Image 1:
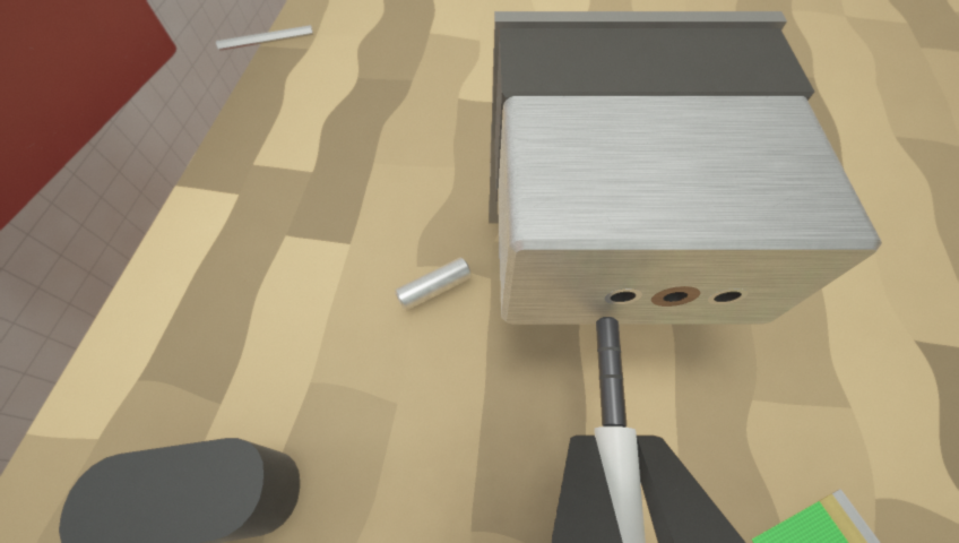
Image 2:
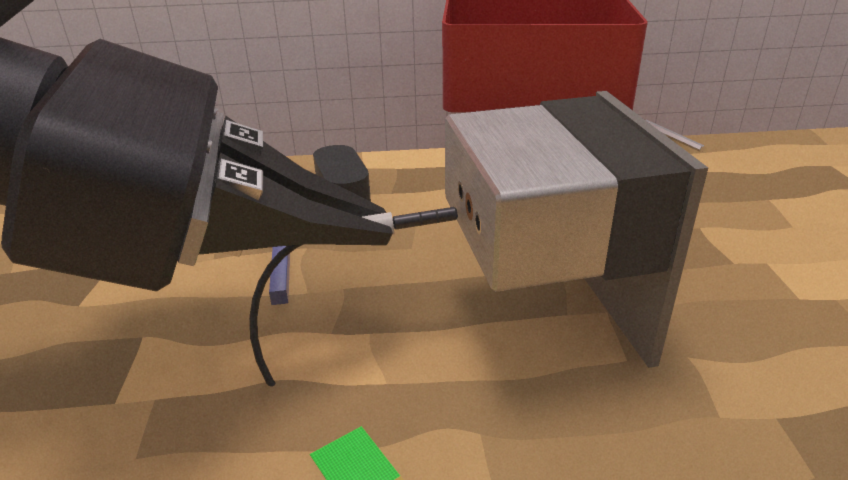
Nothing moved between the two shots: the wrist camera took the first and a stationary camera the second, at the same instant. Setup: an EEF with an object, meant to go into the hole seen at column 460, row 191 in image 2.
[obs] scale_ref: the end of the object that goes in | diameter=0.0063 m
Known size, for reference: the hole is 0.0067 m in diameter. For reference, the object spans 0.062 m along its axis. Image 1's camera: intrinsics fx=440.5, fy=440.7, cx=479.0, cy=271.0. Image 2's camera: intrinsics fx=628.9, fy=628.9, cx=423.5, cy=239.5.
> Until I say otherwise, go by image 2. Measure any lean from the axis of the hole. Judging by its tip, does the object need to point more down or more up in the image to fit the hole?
down

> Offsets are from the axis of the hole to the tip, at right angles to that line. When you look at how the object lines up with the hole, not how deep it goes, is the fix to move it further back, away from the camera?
No

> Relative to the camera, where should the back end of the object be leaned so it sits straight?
Toward the camera

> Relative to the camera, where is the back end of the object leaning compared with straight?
Away from the camera

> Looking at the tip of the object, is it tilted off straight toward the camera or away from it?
Toward

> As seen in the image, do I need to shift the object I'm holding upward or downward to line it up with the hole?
upward
